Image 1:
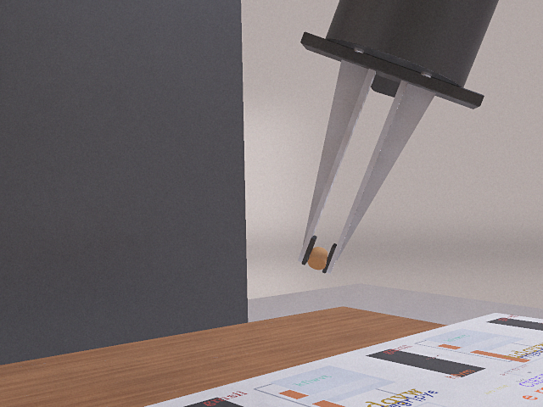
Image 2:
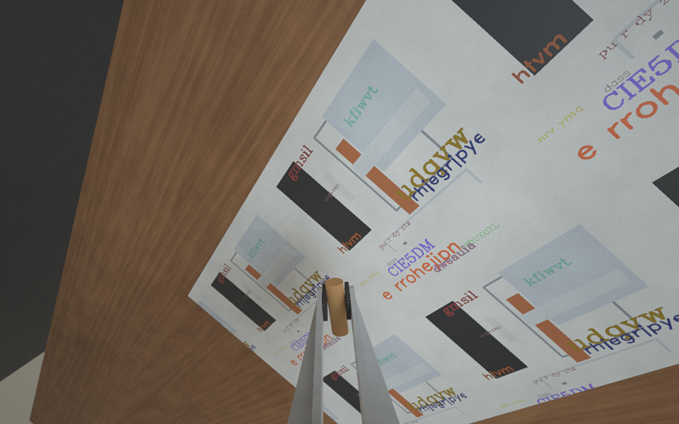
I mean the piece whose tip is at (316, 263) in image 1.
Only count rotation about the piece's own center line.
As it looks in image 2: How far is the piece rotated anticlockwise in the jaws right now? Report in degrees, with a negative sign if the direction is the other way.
-5.7

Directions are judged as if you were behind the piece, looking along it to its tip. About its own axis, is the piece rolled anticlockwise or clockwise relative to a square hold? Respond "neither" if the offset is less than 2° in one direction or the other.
Clockwise

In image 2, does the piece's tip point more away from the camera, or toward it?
Away

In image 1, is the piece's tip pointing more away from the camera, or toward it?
Toward
